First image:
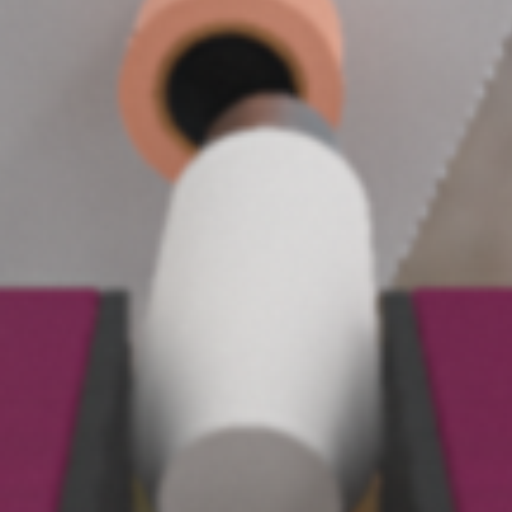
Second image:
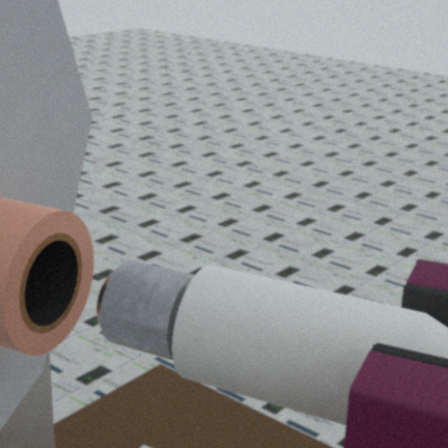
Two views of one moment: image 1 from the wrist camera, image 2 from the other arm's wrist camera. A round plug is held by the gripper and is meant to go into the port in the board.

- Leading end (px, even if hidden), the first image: [273, 152]
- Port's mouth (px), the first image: [230, 94]
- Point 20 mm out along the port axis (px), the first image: [217, 184]
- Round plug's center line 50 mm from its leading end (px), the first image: [249, 505]
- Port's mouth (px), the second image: [52, 283]
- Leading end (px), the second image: [113, 298]
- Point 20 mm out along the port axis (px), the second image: [177, 314]
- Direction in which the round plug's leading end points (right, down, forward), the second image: [-0.90, -0.18, 0.40]
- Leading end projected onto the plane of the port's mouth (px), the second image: [70, 287]
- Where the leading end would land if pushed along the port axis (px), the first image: [275, 120]
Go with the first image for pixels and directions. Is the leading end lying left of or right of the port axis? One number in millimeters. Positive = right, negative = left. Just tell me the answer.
4.4
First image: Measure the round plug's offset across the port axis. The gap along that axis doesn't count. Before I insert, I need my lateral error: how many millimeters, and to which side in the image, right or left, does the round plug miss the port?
4.4 mm, right
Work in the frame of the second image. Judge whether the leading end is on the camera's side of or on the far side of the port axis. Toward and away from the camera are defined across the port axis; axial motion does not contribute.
Far side
